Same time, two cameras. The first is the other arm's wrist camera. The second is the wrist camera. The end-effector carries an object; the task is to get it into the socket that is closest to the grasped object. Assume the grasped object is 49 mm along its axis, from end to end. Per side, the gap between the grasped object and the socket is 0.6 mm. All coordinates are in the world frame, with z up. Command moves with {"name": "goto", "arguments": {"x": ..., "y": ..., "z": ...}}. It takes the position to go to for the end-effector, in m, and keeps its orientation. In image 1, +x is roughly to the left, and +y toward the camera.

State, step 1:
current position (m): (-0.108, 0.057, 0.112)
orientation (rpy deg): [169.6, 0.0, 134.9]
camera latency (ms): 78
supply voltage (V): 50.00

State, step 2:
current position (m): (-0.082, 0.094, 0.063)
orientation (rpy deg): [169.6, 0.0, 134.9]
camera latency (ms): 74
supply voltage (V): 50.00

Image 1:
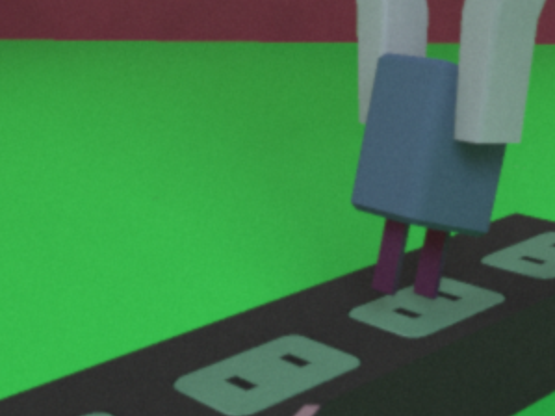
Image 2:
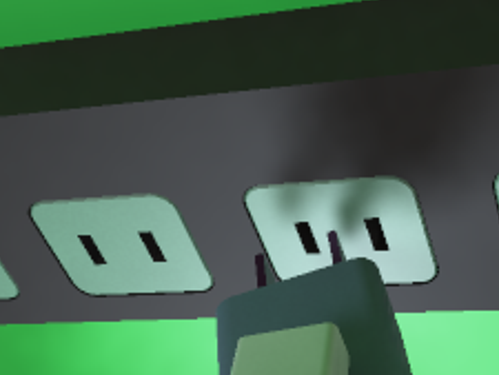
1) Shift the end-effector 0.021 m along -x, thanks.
{"name": "goto", "arguments": {"x": -0.103, "y": 0.094, "z": 0.063}}
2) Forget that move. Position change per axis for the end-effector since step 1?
(0.026, 0.037, -0.049)
